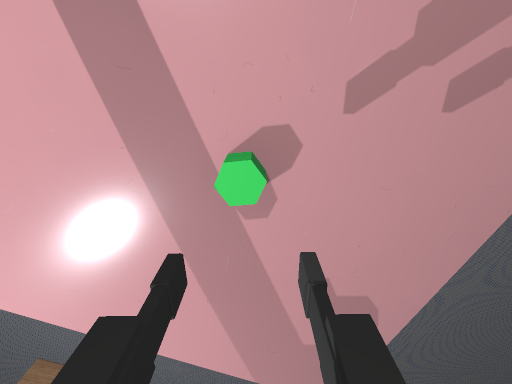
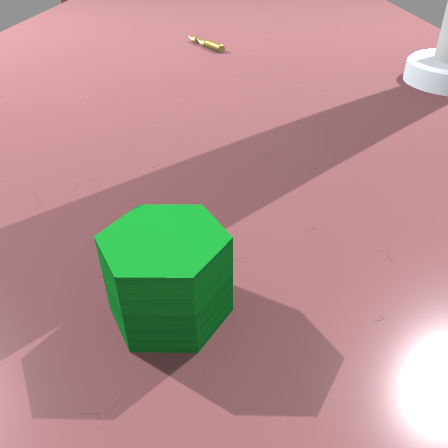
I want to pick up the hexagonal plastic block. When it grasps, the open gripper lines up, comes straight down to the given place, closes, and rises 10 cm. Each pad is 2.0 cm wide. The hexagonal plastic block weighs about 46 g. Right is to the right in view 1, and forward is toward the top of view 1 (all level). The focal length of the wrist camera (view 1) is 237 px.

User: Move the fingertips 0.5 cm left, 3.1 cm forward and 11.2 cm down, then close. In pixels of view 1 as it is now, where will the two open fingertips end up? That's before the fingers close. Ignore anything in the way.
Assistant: (209, 165) and (276, 164)

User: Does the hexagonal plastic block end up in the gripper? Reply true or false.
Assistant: true
